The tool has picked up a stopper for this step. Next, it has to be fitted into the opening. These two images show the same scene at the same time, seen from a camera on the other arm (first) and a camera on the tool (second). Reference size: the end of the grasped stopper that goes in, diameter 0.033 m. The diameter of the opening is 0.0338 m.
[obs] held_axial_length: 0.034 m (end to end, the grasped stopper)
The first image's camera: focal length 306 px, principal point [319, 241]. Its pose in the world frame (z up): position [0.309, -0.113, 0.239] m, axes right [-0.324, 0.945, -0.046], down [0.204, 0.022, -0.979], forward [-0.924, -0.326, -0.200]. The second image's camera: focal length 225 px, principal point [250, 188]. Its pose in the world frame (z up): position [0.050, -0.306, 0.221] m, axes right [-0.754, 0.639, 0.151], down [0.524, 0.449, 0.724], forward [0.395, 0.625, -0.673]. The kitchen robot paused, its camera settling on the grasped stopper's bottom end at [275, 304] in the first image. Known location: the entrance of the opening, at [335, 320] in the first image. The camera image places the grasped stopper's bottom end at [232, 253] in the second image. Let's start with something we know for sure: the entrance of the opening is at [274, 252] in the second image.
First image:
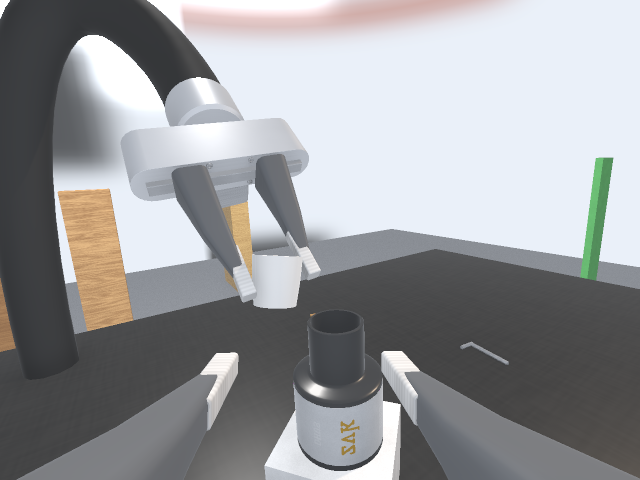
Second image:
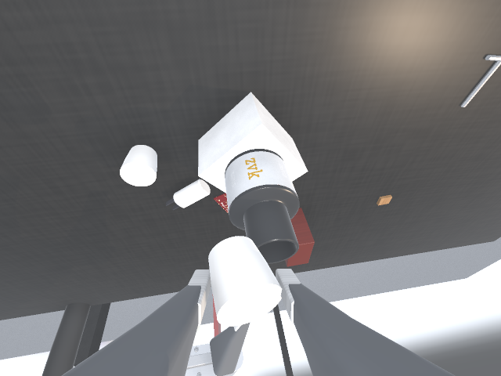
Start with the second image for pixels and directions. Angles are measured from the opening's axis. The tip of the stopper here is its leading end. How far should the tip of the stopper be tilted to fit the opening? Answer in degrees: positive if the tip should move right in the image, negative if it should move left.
+13°
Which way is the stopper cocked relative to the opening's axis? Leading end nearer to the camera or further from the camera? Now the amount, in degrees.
further, 9°
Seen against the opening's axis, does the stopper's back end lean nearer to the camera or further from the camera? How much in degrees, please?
nearer, 9°
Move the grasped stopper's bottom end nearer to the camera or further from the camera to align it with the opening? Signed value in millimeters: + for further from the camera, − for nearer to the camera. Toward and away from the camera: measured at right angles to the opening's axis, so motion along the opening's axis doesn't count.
+30.7
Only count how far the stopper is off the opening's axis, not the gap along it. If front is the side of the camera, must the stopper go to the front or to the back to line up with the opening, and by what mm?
To the back, 30.7 mm.
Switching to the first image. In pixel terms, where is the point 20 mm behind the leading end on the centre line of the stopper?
[276, 275]
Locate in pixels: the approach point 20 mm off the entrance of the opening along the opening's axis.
[334, 292]
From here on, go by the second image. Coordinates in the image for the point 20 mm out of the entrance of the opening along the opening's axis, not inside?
[281, 279]
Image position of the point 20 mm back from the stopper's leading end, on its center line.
[242, 281]
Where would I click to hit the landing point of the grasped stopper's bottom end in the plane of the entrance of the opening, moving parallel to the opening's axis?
[230, 239]
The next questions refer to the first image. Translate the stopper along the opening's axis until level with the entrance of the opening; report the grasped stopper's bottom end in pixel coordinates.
[276, 318]
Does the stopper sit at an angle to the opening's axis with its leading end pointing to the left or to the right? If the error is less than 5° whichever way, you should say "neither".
left
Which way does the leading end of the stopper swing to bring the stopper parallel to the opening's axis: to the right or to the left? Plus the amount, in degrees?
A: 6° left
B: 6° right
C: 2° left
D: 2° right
B
